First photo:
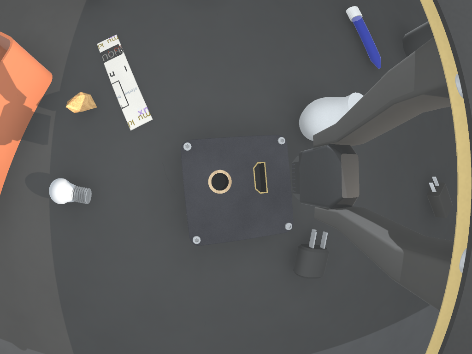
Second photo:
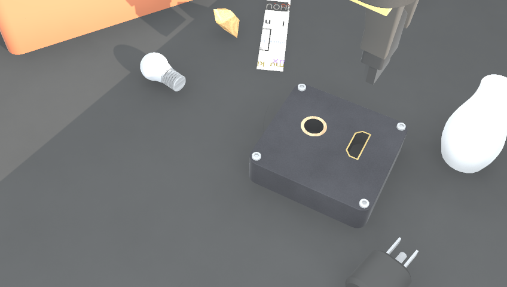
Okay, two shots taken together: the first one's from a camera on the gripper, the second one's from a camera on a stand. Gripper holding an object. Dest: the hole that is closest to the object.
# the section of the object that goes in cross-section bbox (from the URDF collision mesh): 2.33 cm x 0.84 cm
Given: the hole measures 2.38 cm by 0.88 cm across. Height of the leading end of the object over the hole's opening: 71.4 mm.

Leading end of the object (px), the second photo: (374, 70)
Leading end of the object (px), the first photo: (298, 177)
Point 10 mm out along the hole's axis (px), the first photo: (264, 177)

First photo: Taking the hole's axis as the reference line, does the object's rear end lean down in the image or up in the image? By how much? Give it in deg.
1° up
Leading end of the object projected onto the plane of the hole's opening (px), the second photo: (355, 143)
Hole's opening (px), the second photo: (357, 144)
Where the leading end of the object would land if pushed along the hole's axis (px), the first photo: (258, 178)
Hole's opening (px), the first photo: (260, 177)

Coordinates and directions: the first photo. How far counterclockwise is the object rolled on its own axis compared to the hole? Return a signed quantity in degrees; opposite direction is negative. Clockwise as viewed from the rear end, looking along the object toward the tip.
-4

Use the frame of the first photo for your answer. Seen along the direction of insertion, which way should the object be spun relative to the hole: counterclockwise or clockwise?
It should be spun counterclockwise.
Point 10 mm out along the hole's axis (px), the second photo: (359, 135)
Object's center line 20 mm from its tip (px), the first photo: (318, 177)

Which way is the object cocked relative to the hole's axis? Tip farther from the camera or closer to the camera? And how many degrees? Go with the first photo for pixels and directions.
0°
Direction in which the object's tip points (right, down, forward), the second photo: [-0.03, 0.63, 0.78]

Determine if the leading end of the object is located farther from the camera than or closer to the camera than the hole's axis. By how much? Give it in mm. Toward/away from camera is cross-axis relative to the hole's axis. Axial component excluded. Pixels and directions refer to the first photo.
1.5 mm closer

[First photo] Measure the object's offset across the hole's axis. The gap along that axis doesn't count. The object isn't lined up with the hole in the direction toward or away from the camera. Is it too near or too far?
Too near

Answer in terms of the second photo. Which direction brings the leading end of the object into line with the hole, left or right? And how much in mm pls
1.5 mm right
